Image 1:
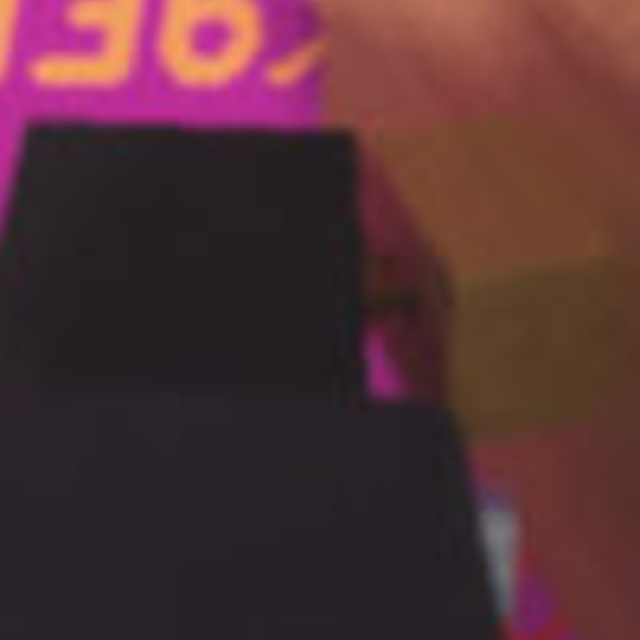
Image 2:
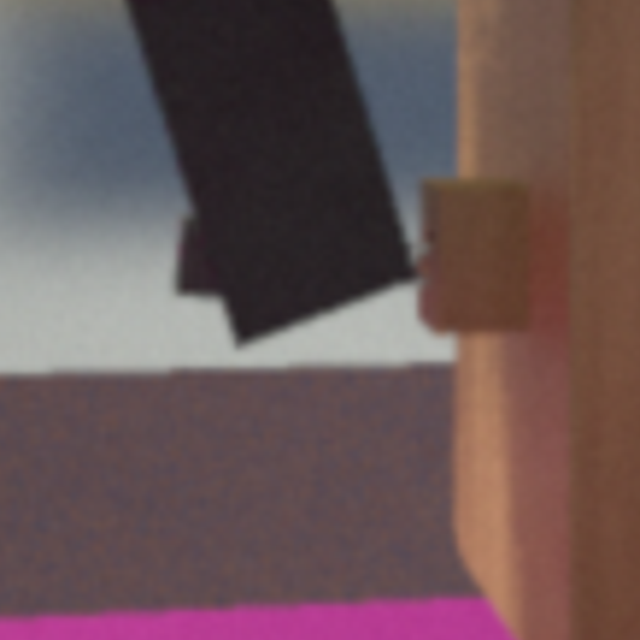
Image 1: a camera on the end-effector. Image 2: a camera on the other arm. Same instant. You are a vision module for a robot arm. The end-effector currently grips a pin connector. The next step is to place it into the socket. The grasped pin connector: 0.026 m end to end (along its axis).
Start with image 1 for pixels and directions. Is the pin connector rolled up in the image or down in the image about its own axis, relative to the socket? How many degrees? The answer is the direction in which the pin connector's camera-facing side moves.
Hard to tell from this view: probably between 9 degrees up and 28 degrees down. I'd look again from closer, or from another side.
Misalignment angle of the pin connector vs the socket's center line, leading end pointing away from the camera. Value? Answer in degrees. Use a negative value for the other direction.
4
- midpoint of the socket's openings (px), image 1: x=399, y=287
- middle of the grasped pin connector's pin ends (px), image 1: x=387, y=278
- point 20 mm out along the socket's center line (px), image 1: x=62, y=349
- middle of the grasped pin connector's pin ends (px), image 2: x=425, y=264
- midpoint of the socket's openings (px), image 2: x=428, y=255
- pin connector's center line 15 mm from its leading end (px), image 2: x=284, y=258
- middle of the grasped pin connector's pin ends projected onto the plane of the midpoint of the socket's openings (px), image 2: x=428, y=264
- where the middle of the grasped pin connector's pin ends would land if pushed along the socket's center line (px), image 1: x=393, y=277
